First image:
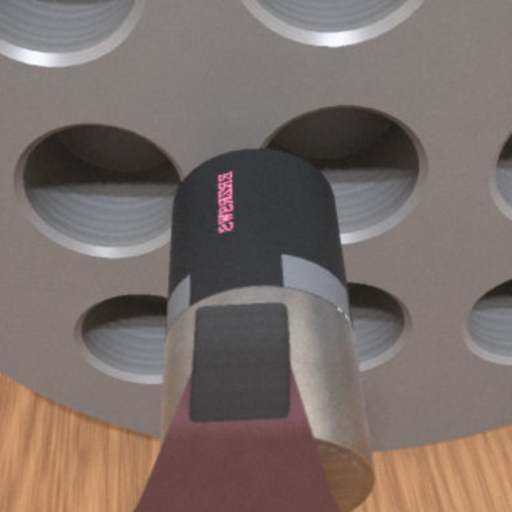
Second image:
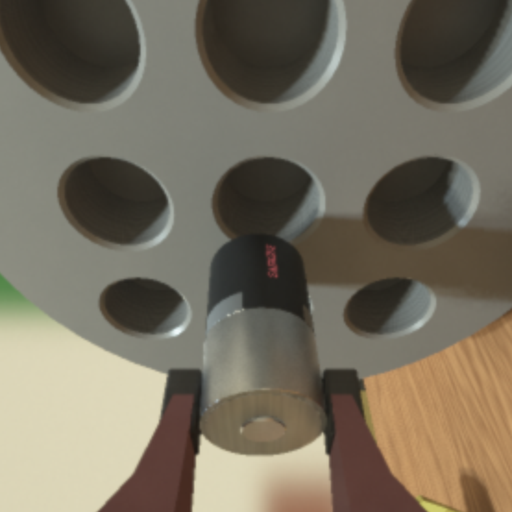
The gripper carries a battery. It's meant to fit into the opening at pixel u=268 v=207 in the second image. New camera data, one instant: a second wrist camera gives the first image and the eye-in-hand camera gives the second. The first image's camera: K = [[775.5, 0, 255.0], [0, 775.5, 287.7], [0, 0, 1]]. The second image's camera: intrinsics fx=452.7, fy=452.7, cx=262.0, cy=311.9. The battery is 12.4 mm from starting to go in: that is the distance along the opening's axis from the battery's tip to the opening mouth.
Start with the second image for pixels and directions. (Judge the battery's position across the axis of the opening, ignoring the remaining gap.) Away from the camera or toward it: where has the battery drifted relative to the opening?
Away from it
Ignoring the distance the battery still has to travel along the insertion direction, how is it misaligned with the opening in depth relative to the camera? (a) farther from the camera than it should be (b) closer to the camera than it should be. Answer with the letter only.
a
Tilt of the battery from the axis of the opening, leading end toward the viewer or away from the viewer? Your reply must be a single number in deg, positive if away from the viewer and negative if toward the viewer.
2
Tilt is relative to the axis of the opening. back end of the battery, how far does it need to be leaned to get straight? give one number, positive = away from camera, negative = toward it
+2°
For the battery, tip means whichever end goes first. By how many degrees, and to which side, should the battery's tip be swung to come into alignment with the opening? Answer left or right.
2 degrees, right
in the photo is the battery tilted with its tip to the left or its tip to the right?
left
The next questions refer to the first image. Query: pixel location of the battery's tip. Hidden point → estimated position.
(254, 211)
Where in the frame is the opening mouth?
(338, 180)
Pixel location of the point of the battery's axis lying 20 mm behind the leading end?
(257, 285)
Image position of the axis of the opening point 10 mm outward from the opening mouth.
(341, 211)
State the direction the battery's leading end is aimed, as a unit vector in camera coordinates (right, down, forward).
[-0.03, -0.76, 0.65]
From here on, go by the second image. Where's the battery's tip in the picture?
(257, 271)
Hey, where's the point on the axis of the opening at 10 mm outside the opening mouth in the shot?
(268, 225)
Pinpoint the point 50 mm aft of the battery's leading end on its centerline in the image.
(262, 390)
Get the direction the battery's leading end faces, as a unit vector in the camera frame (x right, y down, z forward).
[-0.03, -0.72, 0.70]
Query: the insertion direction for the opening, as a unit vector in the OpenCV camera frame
[0.00, -0.74, 0.68]
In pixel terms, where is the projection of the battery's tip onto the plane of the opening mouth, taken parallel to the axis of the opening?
(257, 248)
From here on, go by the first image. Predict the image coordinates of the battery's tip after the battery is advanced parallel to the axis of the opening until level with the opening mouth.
(254, 172)
